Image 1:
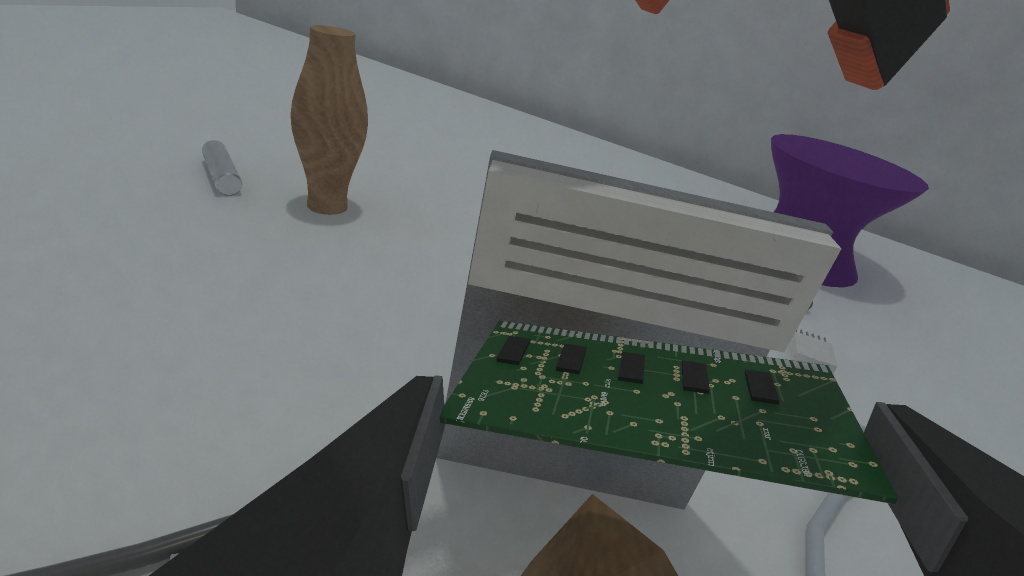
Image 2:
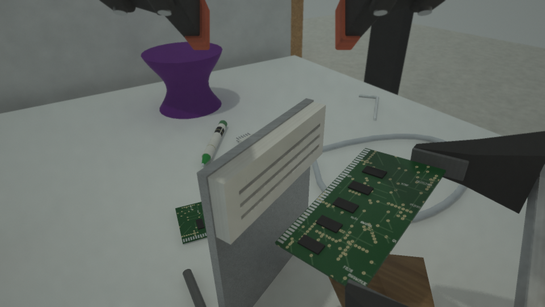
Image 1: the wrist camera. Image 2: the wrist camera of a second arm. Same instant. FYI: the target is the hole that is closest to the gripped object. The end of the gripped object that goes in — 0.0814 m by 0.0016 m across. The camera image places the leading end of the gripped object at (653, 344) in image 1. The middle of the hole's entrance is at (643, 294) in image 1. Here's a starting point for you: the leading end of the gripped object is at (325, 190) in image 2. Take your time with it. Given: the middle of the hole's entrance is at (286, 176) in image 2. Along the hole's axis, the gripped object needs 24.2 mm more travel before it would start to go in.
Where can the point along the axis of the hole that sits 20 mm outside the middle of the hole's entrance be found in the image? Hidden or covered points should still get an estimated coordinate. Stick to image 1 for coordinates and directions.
(651, 334)

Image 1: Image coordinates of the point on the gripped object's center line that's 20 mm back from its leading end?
(651, 384)

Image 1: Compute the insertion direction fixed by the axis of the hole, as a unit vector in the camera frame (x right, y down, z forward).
[0.09, -0.50, 0.86]

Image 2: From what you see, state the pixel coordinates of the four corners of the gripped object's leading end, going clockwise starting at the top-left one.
(363, 149), (363, 151), (277, 241), (277, 239)

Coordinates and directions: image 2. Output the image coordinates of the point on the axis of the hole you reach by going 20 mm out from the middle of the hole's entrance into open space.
(318, 188)

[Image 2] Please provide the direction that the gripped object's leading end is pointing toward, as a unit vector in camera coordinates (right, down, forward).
[-0.71, -0.25, 0.66]

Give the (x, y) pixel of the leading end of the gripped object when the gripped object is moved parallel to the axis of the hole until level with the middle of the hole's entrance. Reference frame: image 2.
(286, 176)

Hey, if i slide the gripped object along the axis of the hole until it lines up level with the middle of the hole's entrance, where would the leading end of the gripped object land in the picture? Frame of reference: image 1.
(643, 294)

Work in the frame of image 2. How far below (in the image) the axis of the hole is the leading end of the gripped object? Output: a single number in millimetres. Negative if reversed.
0

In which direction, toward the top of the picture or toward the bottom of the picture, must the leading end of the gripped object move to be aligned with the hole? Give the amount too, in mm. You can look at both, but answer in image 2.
0 mm

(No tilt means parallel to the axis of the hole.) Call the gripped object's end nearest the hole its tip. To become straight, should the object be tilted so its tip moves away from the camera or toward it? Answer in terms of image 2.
It should be tilted so its tip moves toward the camera.

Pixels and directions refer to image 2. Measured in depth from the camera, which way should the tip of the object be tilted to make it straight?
Toward the camera

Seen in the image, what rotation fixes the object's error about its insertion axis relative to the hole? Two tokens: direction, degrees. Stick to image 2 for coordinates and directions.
clockwise 11

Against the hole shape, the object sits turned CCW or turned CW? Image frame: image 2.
CCW

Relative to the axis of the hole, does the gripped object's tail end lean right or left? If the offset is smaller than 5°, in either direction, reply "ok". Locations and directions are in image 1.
left
